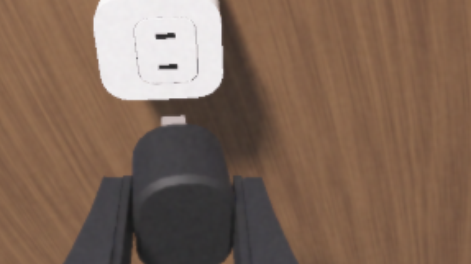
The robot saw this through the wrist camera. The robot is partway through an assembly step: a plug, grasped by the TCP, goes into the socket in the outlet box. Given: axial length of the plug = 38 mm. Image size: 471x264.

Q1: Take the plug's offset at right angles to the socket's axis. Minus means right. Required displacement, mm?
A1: 3.6 mm
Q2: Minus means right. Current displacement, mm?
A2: -3.6 mm
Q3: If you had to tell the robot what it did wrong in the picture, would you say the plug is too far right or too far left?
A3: I'd say it's too far right.
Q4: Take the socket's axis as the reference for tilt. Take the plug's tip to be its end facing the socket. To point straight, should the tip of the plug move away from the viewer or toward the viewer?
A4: toward
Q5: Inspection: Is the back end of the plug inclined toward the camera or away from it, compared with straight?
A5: The back end is inclined 3.4° toward the camera.
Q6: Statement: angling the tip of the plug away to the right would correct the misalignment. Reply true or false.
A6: true
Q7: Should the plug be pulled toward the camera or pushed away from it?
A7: pushed
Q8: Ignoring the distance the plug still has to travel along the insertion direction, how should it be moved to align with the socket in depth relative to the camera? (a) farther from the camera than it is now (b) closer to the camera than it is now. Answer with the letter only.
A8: a
